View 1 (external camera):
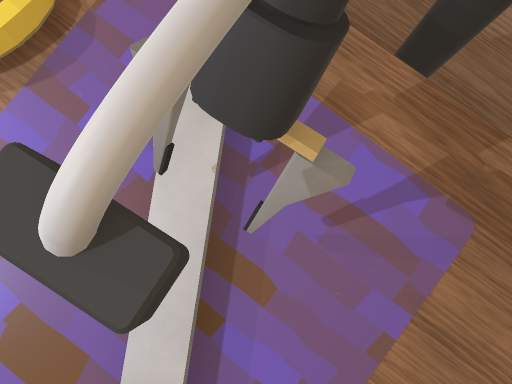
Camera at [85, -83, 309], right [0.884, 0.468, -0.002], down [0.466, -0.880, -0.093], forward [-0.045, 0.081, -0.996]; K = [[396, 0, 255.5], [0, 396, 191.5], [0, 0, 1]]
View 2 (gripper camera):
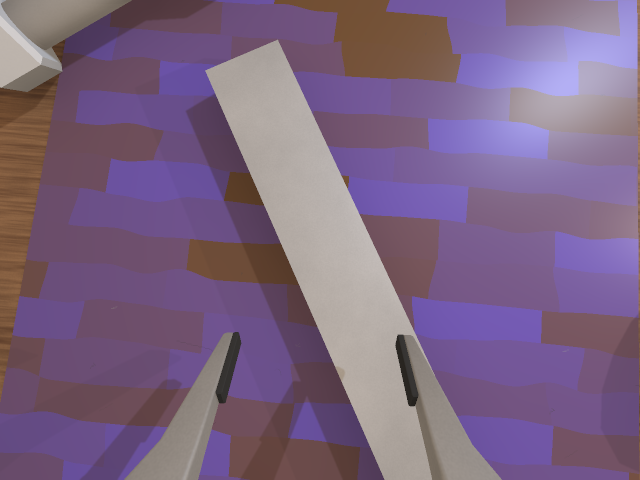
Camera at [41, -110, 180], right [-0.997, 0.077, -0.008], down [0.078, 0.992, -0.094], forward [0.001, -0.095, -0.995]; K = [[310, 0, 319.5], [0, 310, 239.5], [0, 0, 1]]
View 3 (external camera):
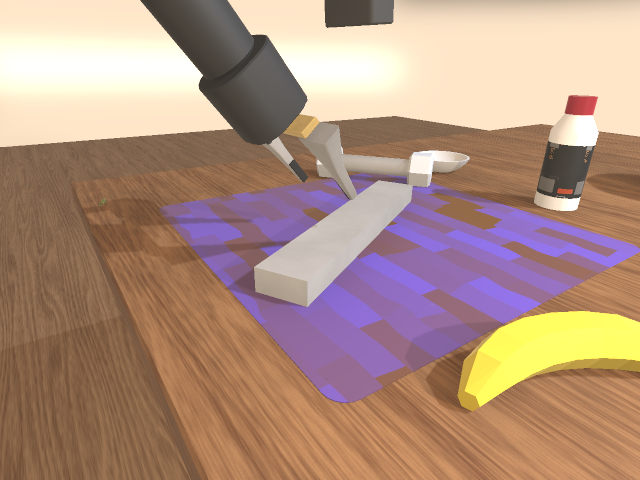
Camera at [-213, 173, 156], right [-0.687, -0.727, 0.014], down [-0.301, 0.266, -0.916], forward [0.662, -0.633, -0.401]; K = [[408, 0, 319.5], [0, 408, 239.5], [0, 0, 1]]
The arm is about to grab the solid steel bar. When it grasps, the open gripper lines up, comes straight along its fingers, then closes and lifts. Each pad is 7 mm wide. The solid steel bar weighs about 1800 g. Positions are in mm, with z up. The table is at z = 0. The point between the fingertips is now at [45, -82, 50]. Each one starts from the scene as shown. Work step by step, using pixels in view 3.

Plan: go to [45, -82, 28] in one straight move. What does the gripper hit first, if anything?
Path of the gripper's tip: [327, 187] to [326, 209]
Height above the table: 50 mm to 28 mm
Nothing is in the way.
Answer: Nothing

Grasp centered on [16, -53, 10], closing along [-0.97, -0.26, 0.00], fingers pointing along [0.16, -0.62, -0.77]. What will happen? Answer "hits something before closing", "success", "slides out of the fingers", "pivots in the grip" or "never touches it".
Open fingertips: [295, 237] and [358, 254]
Their height above the table: 10 mm
Way in: clear.
The fingers overlap it by 17 mm from their tips.
Width at the pads: 44 mm
Once gripped, the pads press on it about 5° from head-on.
Weight: about 1800 g
Center of mass: [353, 225]
That's more twist than the pads can resist.
Answer: pivots in the grip

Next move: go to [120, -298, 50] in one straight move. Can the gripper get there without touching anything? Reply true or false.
Path of the gripper's tip: [327, 187] to [401, 146]
Height above the table: 50 mm to 50 mm
Nothing is in the way.
Answer: true
